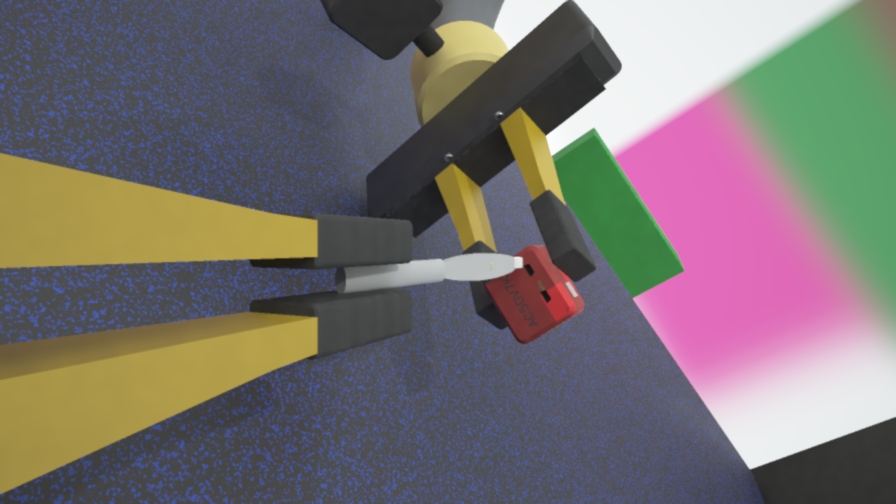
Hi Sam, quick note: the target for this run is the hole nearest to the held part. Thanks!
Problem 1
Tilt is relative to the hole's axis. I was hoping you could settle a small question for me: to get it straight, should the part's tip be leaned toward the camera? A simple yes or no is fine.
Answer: No

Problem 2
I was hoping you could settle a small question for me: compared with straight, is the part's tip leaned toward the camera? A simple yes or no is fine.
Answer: Yes

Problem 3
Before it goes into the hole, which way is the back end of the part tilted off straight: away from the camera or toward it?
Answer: The back end is tilted 8° away from the camera.

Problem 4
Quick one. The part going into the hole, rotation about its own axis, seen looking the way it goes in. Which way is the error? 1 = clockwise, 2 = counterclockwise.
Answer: 1

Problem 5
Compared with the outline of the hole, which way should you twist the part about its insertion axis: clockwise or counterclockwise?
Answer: Twist it counterclockwise.

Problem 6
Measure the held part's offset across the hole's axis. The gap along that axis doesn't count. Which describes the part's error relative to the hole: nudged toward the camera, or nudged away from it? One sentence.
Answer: It's nudged away from the camera.

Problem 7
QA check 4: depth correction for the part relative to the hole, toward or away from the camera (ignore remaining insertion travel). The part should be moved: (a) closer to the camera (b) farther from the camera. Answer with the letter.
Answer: a

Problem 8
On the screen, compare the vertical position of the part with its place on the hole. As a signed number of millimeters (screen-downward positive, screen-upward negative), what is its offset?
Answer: -3 mm

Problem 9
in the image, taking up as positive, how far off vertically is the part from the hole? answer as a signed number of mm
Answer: +3 mm

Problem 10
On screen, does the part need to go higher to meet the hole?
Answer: No
